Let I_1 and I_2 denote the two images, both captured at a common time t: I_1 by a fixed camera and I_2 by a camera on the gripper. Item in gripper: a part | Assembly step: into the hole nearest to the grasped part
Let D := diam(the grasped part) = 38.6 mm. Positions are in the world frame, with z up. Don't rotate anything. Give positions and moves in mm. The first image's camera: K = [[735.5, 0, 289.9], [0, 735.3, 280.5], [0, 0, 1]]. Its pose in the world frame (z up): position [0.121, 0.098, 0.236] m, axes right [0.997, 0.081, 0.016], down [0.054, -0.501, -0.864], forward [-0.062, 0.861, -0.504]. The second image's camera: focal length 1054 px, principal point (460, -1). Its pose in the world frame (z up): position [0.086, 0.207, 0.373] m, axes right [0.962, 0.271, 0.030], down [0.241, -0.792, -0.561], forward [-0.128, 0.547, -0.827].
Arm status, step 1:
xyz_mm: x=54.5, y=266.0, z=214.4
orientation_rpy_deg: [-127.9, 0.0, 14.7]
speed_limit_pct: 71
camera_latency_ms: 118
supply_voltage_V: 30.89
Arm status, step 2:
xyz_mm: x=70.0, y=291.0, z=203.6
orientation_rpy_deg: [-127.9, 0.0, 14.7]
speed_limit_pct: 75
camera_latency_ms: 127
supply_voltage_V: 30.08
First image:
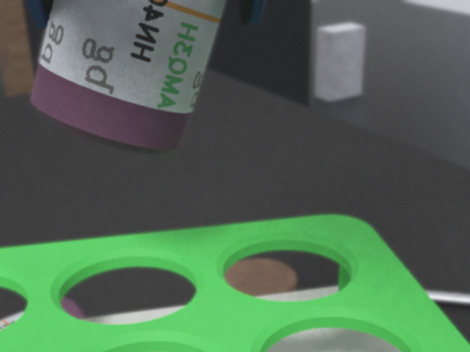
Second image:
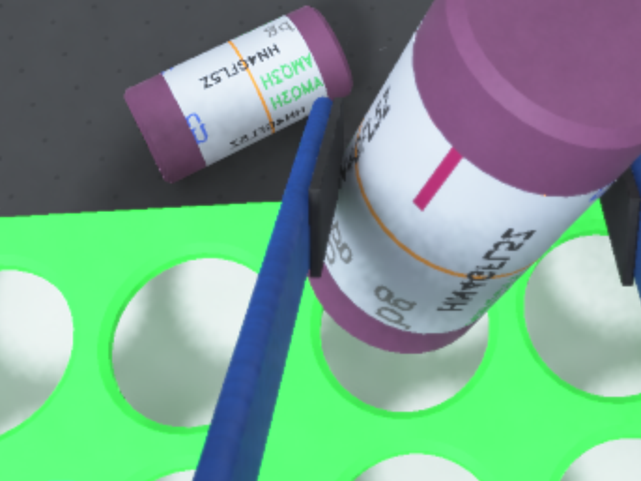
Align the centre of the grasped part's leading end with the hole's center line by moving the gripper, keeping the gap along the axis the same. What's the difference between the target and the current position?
x=0.2, y=3.3, z=0.0

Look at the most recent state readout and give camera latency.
127 ms

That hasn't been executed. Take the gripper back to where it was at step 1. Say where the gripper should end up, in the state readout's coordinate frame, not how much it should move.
x=54.5, y=266.0, z=214.4
